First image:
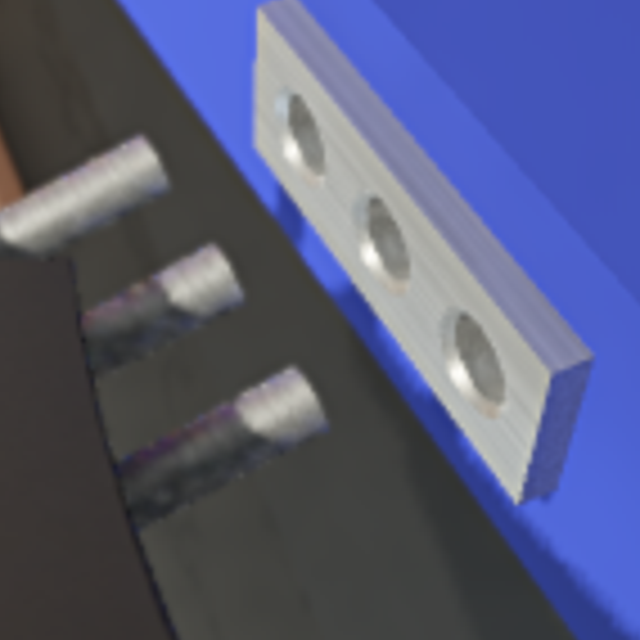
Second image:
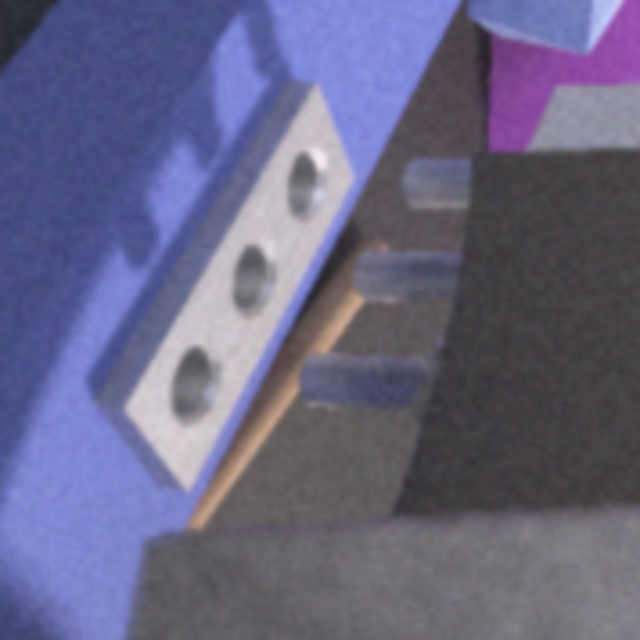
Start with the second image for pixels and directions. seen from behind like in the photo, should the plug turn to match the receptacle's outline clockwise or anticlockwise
anticlockwise
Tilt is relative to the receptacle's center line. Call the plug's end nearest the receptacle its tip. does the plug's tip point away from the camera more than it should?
yes
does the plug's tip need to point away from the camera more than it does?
no
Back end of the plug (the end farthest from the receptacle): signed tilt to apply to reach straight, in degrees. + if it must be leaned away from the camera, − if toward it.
10°
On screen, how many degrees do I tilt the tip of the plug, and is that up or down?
6°, up
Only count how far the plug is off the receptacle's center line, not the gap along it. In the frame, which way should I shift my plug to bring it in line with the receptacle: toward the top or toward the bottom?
bottom
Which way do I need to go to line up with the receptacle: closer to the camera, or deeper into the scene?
Closer to the camera.
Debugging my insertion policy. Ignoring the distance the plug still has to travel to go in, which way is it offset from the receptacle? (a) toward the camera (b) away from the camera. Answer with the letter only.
b
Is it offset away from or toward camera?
Away
